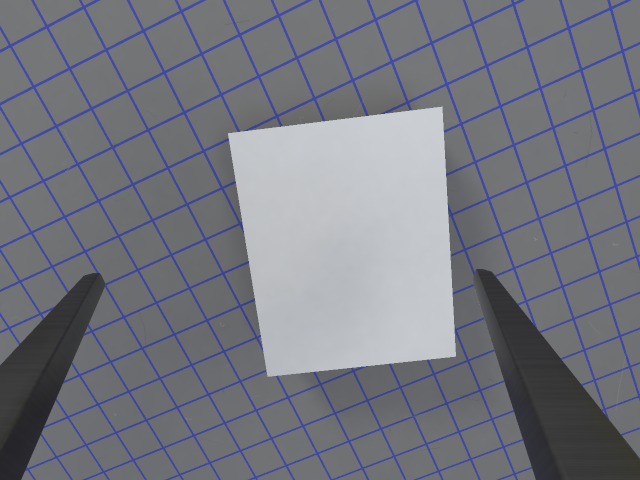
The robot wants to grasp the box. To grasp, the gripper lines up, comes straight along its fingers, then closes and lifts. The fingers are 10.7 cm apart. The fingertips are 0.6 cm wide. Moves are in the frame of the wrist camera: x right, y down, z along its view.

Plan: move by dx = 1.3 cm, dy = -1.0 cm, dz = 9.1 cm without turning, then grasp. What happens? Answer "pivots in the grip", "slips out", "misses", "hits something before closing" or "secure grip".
hits something before closing

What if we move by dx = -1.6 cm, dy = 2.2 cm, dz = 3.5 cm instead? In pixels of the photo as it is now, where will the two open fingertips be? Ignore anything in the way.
(107, 329) and (398, 326)

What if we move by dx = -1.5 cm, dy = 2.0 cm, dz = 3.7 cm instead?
(113, 323) and (399, 320)
